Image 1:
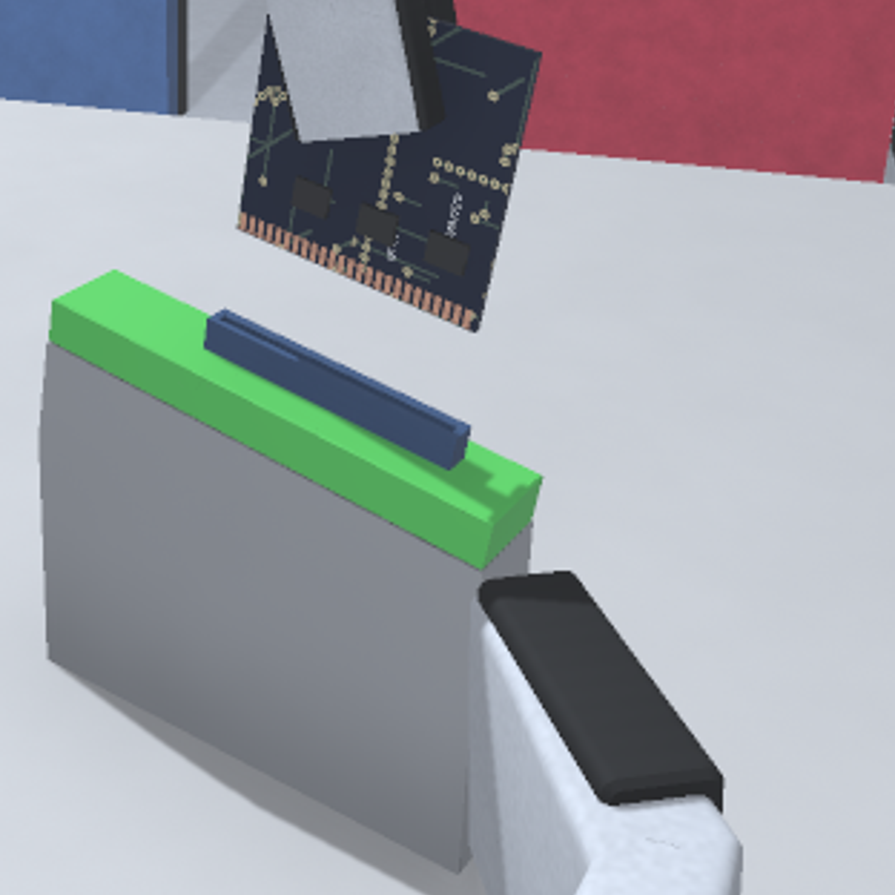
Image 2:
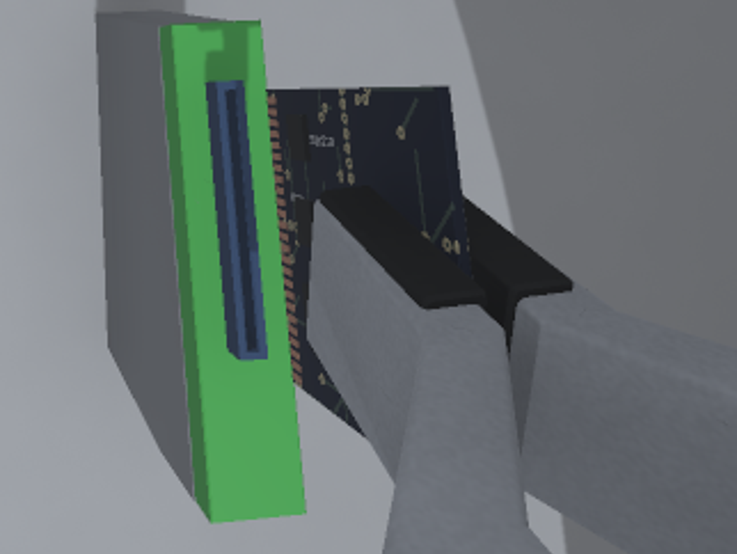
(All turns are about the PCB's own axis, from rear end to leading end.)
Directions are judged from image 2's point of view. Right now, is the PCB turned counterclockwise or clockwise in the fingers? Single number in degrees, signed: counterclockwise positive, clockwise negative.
-3
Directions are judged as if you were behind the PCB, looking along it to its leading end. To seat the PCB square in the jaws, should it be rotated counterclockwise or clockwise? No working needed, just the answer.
counterclockwise
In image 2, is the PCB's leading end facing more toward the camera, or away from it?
away
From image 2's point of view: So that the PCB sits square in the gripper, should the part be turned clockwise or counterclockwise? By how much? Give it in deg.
3 degrees counterclockwise
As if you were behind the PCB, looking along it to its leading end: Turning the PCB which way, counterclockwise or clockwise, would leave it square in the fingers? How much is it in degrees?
3 degrees counterclockwise
